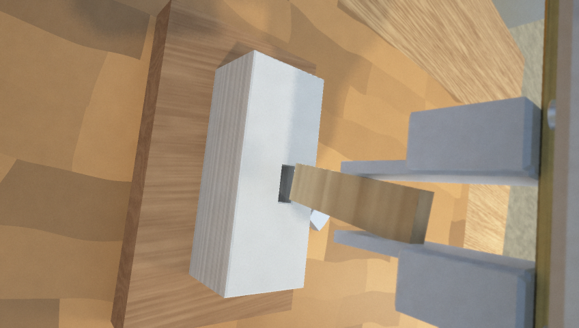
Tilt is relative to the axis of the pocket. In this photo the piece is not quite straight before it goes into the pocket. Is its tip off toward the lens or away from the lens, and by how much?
Away from the lens, 7°

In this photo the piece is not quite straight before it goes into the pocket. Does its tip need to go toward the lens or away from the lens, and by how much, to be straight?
Toward the lens, 7°

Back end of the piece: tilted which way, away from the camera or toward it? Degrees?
Toward the camera, 7°

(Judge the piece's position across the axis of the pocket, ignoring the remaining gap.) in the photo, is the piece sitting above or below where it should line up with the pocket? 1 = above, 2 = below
1

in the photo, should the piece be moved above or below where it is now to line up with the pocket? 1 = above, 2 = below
2

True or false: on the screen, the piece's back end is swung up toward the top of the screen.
False

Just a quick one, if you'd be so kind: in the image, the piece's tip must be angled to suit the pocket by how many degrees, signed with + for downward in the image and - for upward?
+8°
